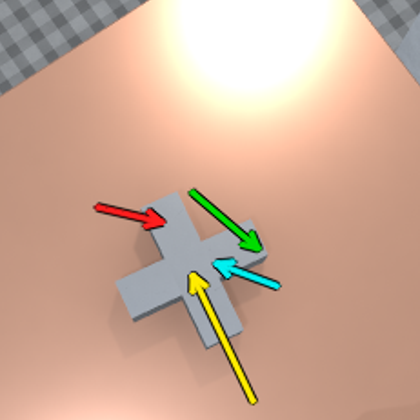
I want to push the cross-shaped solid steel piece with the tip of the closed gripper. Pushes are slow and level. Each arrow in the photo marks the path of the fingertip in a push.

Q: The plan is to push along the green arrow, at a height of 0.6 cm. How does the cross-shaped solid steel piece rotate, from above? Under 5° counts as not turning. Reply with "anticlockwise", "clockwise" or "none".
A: clockwise
